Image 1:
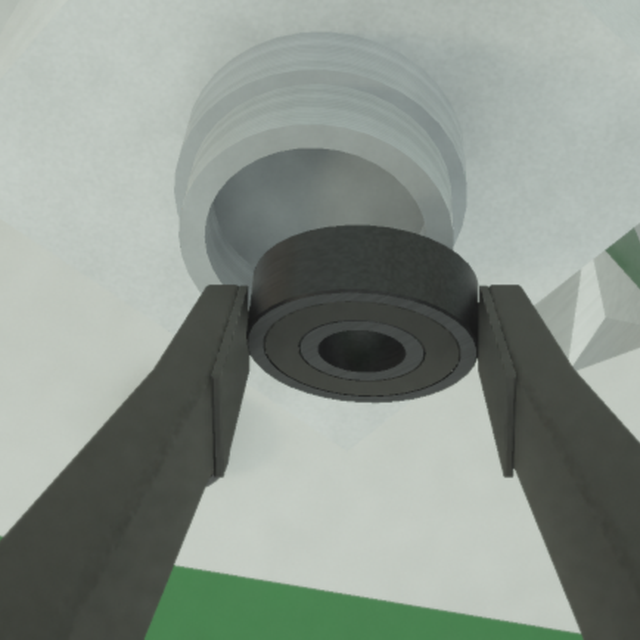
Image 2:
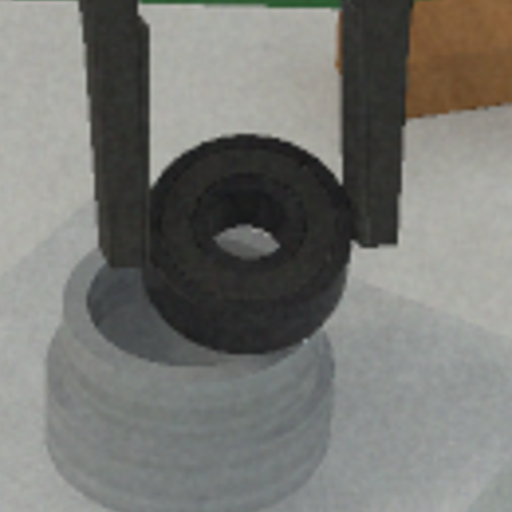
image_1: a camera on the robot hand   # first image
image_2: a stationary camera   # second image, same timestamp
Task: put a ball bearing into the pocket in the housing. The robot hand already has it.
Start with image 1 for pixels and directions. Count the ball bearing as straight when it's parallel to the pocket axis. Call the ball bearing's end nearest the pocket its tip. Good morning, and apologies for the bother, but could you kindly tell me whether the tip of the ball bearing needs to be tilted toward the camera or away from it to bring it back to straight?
Away

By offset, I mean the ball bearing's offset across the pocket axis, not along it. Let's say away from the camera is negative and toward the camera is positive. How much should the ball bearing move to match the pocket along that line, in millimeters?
+1.5 mm

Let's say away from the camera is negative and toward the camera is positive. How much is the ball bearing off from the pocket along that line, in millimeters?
-1.5 mm

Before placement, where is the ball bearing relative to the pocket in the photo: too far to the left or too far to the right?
It's too far to the right.

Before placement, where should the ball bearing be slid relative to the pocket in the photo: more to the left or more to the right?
It should be slid more to the left.

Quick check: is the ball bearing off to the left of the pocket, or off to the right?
It's off to the right.
